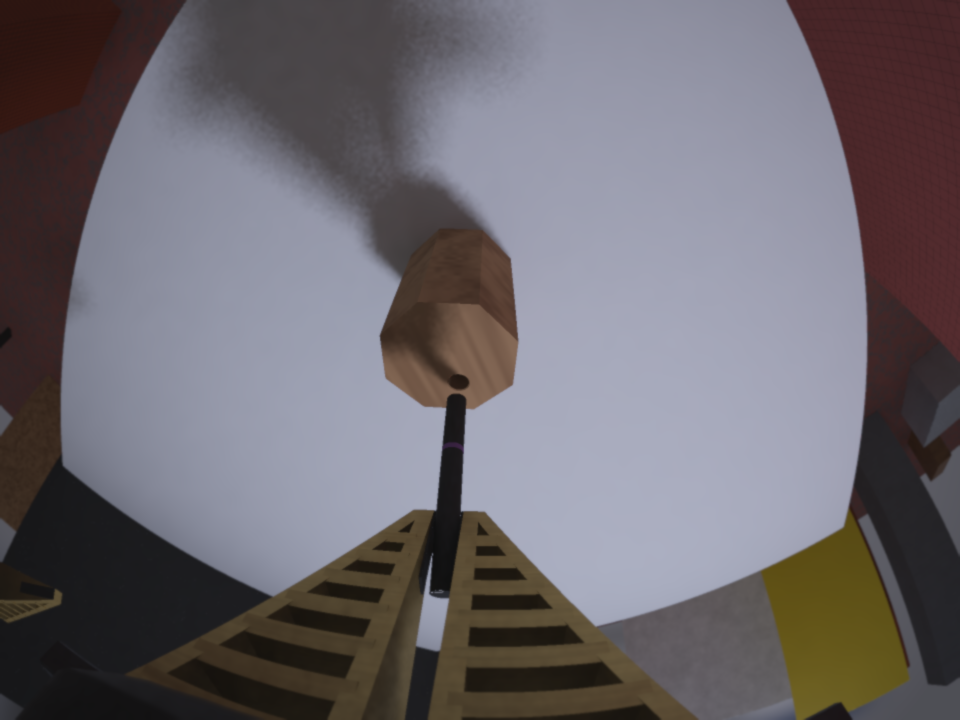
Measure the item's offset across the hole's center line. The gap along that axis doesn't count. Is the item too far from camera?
Yes
